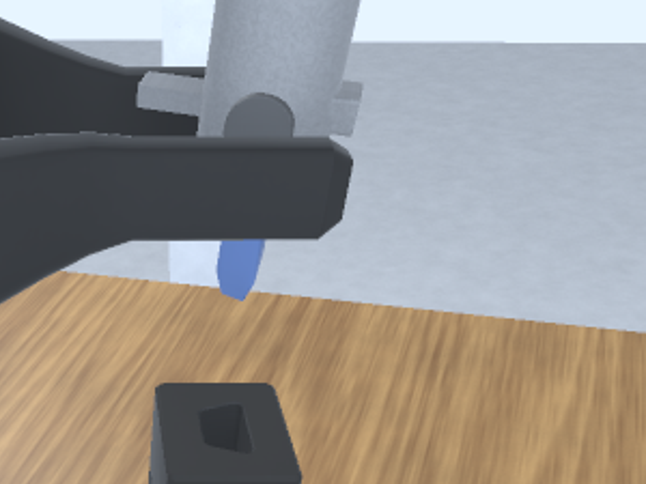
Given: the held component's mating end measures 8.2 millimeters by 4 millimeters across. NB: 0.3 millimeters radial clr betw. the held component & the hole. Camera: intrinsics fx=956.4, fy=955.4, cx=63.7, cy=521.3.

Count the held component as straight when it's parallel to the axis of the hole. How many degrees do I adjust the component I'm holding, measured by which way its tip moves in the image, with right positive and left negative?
2.9°
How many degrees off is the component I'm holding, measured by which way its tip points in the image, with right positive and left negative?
-2.9°
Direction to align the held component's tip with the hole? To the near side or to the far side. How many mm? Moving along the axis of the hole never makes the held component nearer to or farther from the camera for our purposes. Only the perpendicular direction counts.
Near side, 10.0 mm
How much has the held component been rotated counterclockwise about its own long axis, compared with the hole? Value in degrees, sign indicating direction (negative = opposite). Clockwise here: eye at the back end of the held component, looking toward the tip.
-15.7
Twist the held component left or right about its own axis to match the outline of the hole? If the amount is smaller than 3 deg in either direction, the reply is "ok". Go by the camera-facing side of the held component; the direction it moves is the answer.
Right
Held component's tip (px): (235,287)
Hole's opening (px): (224,426)
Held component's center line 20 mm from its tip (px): (272,82)
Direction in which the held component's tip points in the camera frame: [-0.05, 0.74, 0.67]
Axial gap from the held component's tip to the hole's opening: 10.4 mm
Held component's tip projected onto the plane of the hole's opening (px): (224,375)
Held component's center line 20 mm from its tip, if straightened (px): (260,80)
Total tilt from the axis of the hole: 3.1 deg
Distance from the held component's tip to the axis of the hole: 10.0 mm
